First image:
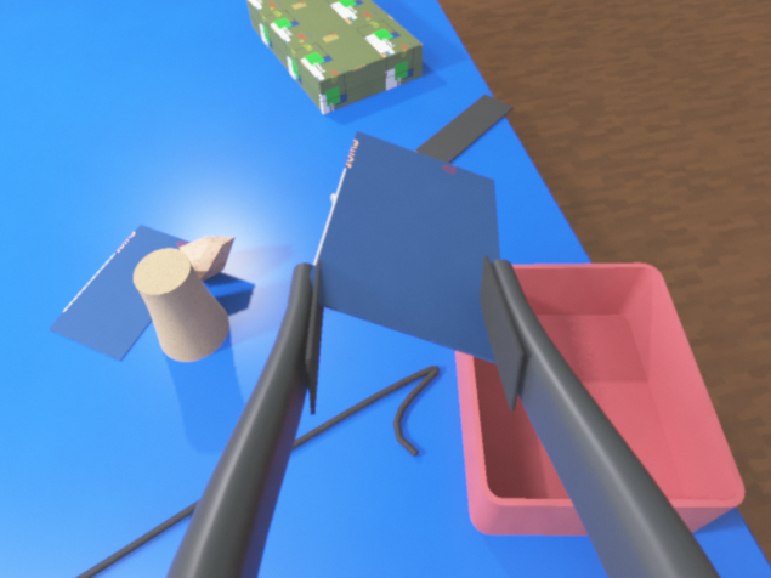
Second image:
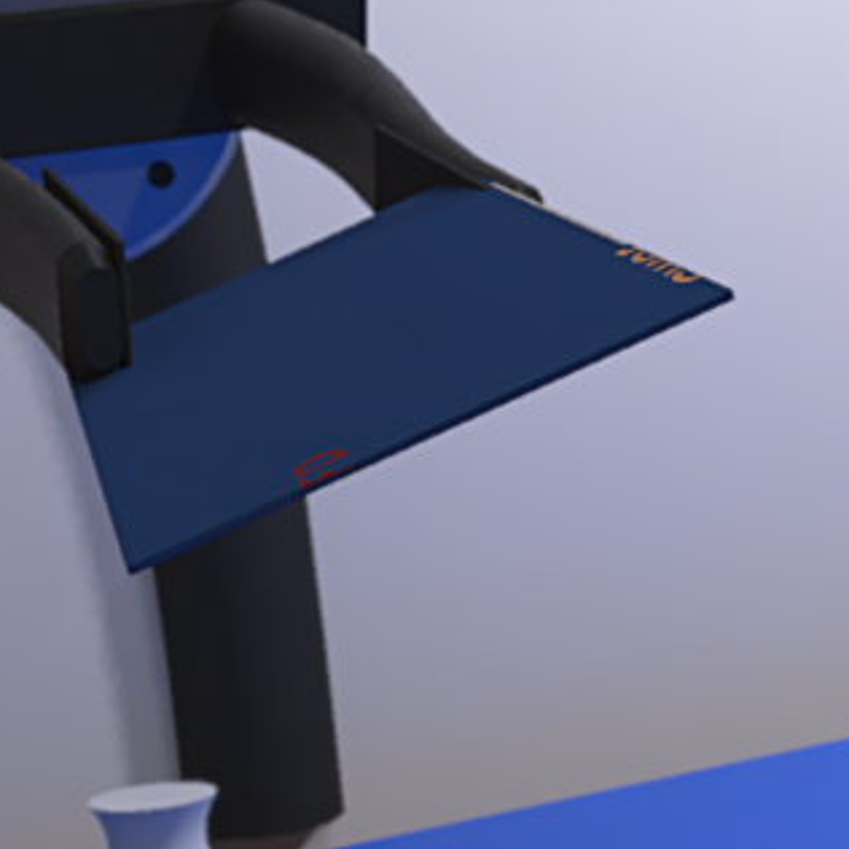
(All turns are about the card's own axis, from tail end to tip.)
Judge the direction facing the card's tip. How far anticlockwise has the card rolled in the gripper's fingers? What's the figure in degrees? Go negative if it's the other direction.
+18
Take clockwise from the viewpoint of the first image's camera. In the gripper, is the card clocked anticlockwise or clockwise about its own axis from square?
Clockwise
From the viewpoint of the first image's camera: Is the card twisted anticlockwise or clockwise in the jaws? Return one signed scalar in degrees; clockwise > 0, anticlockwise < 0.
+18
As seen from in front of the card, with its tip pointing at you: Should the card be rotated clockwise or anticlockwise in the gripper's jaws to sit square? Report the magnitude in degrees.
18° clockwise
